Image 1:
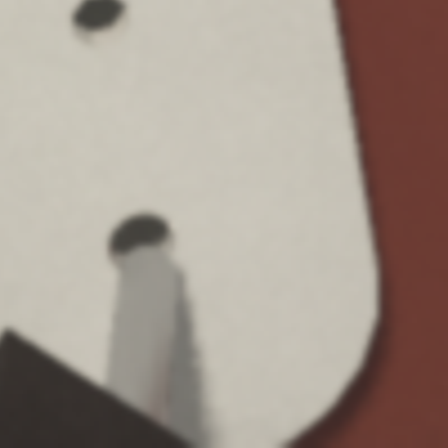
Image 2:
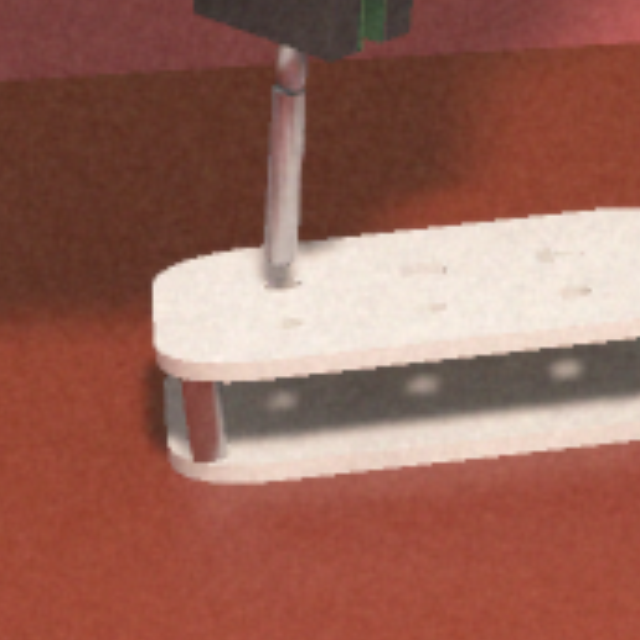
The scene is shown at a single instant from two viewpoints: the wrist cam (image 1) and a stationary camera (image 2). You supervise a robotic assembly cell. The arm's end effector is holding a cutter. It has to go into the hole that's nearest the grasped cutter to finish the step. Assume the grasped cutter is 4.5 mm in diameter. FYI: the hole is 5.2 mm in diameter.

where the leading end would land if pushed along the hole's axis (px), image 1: (142, 246)
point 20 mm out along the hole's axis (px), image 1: (180, 419)
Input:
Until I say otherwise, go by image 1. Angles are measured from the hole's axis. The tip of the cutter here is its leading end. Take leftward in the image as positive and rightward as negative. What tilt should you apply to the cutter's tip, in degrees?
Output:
9°
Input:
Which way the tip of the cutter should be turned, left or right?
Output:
It should be turned to the left.
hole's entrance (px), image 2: (282, 284)
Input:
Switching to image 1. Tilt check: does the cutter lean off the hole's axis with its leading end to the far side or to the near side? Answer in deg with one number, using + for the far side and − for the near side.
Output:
8
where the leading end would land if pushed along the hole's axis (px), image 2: (282, 284)
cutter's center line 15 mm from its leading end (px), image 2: (285, 155)
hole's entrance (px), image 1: (142, 246)
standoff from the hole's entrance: 0.34 cm
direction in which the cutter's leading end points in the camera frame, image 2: [-0.08, 0.85, 0.53]
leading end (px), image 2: (279, 260)
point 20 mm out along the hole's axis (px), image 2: (265, 139)
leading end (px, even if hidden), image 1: (148, 273)
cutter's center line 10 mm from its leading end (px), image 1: (141, 344)
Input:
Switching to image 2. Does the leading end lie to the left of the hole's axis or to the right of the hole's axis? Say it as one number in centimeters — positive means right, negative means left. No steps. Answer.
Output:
0.00
